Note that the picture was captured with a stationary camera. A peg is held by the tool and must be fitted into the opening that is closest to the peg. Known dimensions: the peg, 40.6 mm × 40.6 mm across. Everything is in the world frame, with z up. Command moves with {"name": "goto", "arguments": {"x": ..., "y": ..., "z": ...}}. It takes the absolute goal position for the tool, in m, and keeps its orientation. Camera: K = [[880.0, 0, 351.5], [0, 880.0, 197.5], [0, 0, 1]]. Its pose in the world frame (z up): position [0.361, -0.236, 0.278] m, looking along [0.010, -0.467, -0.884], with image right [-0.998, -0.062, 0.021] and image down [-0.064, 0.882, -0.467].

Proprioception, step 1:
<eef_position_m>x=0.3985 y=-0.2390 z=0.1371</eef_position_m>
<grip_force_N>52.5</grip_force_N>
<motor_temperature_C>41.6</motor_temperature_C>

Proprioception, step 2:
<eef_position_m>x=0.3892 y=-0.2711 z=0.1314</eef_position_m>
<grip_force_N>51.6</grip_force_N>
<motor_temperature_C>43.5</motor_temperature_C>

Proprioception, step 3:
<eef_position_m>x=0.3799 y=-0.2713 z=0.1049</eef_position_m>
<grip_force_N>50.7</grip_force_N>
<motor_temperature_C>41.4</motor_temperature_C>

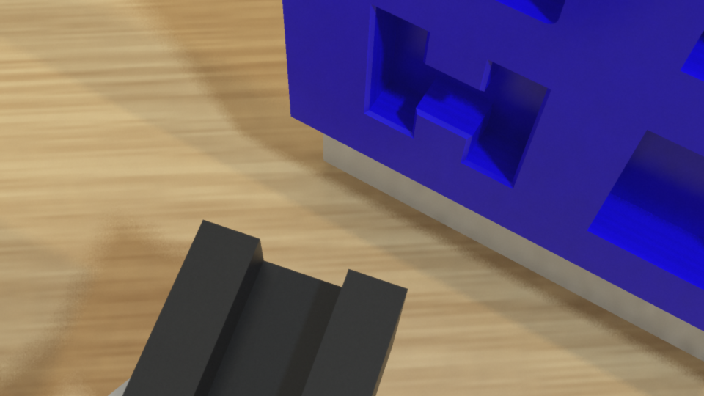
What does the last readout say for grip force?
50.7 N
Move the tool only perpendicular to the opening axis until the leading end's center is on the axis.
{"name": "goto", "arguments": {"x": 0.3779, "y": -0.2703, "z": 0.0999}}
